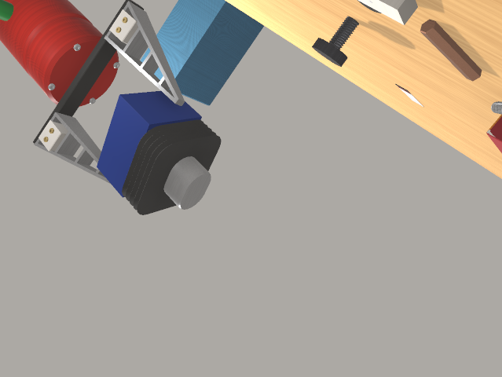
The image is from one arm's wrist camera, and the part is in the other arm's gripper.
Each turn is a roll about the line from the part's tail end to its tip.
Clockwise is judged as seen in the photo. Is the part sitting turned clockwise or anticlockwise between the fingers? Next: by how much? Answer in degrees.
22° anticlockwise
